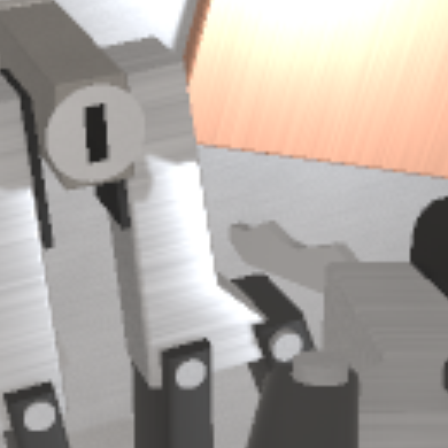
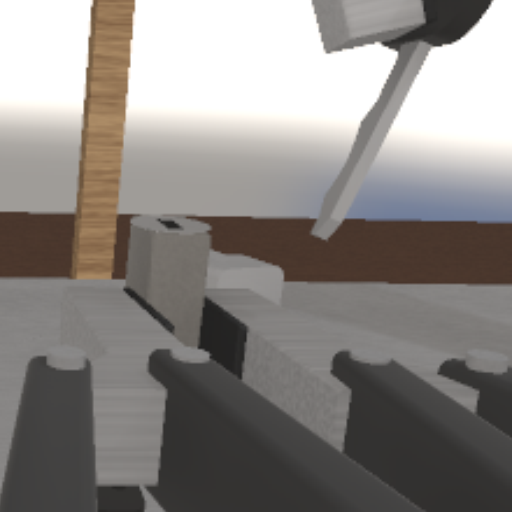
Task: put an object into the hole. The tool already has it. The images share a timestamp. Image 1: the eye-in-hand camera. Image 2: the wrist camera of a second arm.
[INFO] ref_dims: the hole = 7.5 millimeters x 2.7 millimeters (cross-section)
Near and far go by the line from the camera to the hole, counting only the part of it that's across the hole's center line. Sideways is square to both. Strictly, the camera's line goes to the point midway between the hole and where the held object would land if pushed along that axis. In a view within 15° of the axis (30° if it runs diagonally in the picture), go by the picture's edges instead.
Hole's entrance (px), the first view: (96, 133)
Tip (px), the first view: (234, 231)
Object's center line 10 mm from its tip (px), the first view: (290, 251)
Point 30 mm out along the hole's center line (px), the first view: (183, 239)
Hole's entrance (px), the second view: (170, 224)
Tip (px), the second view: (318, 236)
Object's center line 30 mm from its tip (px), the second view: (417, 42)
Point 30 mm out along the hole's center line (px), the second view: (190, 33)
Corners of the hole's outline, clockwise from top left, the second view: (155, 219), (171, 219), (185, 229), (168, 229)
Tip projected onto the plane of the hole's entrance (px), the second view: (315, 251)
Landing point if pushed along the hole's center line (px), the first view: (228, 223)
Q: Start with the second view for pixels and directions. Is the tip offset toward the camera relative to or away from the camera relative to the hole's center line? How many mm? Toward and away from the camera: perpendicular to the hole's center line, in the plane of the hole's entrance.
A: Toward, 8.9 mm
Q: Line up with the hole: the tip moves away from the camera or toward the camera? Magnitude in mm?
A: Away, 8.9 mm
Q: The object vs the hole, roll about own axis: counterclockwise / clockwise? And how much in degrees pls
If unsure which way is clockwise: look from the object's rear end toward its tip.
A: Clockwise, 8°
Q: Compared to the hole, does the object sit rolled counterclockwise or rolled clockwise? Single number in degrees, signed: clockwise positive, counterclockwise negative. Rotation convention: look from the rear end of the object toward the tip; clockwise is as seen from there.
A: 8
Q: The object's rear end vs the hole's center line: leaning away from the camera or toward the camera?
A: Away
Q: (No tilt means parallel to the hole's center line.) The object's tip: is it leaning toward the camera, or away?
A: toward
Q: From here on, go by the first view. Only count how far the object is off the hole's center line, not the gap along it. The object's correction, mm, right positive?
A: -5.1 mm
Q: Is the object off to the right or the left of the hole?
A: It's off to the right.
